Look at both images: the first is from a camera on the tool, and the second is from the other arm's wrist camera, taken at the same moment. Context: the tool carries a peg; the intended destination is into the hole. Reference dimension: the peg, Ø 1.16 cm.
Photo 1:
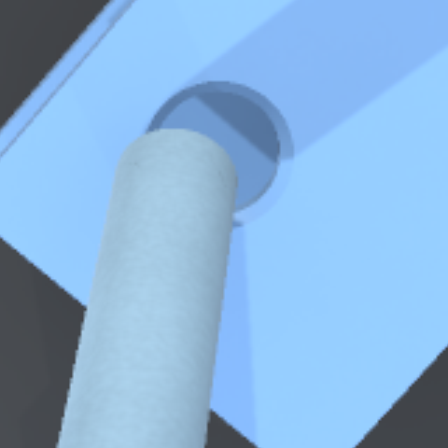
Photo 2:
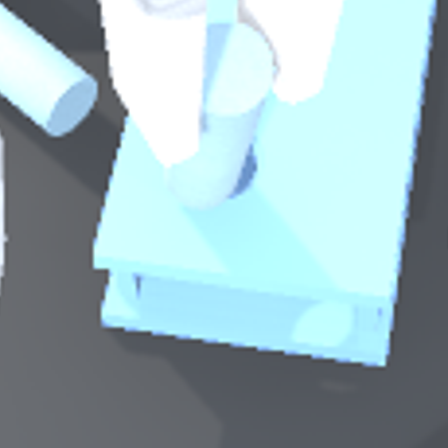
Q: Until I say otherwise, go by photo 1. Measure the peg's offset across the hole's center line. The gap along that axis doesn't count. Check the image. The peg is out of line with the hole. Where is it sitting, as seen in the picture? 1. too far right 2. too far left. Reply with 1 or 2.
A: 2

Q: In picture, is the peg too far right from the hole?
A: No

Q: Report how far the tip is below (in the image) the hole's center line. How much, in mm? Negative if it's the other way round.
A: 1.8

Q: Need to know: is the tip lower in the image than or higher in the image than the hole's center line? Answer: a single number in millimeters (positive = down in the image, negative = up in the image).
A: 1.8

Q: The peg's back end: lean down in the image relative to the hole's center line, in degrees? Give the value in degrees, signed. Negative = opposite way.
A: 22

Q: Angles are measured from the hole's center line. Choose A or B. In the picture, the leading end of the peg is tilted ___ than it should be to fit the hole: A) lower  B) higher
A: B

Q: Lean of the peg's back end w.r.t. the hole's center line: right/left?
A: left

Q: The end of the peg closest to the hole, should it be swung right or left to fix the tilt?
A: It should be swung left.
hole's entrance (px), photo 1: (218,156)
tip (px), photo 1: (176,180)
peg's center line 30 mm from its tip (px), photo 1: (143,378)
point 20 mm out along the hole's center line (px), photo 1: (229,201)
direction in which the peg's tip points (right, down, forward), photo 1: [0.11, -0.56, 0.82]
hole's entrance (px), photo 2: (218,159)
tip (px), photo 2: (201,171)
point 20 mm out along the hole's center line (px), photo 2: (214,85)
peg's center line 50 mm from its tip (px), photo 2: (217,102)
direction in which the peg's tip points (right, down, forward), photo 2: [-0.07, 0.34, 0.94]
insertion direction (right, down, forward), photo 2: [0.01, 0.67, 0.74]
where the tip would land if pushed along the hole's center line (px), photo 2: (201,179)
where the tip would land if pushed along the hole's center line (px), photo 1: (175,175)
